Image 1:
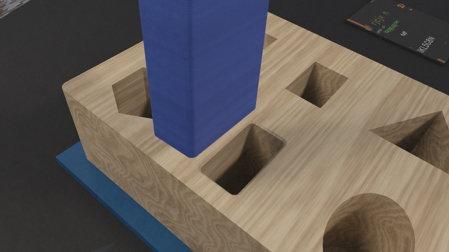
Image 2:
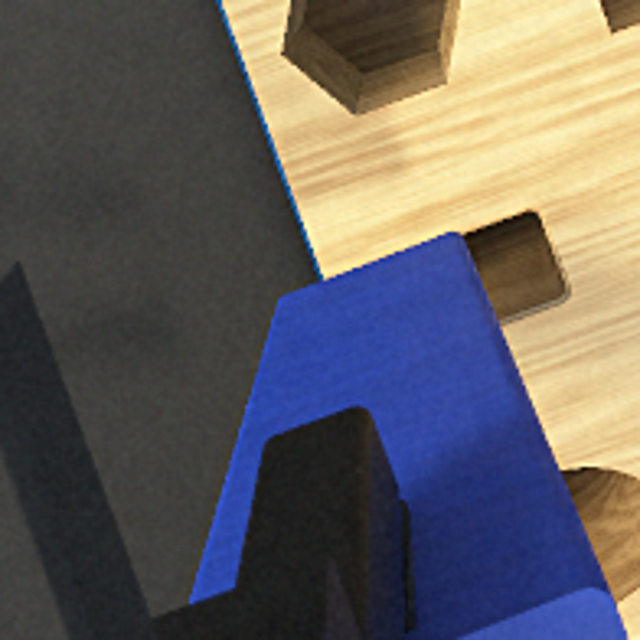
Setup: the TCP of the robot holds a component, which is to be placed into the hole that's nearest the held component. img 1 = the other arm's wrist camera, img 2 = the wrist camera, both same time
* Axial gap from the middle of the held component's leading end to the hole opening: 25.9 mm
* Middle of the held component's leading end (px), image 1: [207, 119]
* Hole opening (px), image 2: [468, 283]
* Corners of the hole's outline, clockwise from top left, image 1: [198, 168], [251, 120], [286, 141], [235, 195]
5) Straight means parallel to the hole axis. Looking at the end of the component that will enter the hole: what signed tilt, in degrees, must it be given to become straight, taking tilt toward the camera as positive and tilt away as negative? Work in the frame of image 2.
6°
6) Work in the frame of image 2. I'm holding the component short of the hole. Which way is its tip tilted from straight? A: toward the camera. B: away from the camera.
B
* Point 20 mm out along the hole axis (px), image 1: [250, 122]
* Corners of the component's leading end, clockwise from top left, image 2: [273, 299], [459, 227], [496, 325], [308, 398]
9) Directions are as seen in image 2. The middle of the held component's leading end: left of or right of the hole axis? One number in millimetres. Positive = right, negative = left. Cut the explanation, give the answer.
-16.4
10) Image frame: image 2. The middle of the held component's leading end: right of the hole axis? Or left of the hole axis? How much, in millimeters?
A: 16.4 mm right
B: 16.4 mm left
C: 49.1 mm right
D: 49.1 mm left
B
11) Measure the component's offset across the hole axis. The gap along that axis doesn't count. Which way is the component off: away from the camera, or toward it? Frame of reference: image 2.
toward
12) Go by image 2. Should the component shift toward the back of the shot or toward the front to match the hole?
Toward the back
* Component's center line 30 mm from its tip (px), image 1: [208, 43]
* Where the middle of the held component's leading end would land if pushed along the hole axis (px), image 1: [205, 162]
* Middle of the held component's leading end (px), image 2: [384, 312]
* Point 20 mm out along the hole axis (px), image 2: [475, 321]
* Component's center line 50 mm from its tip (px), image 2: [390, 408]
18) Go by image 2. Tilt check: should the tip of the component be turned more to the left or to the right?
right
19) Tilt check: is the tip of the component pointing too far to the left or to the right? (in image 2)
left
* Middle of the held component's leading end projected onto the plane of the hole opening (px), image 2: [386, 264]
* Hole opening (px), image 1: [244, 154]
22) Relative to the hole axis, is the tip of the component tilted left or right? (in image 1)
Right
